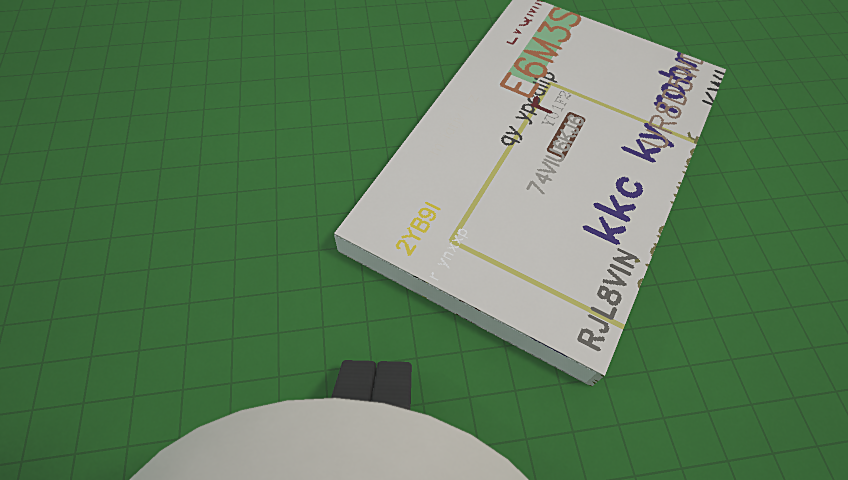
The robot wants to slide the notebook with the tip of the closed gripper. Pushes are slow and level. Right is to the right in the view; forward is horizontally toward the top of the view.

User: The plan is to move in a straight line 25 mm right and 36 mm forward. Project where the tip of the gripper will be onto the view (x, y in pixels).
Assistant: [459, 264]

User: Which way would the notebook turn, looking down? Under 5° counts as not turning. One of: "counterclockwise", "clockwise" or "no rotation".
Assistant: no rotation
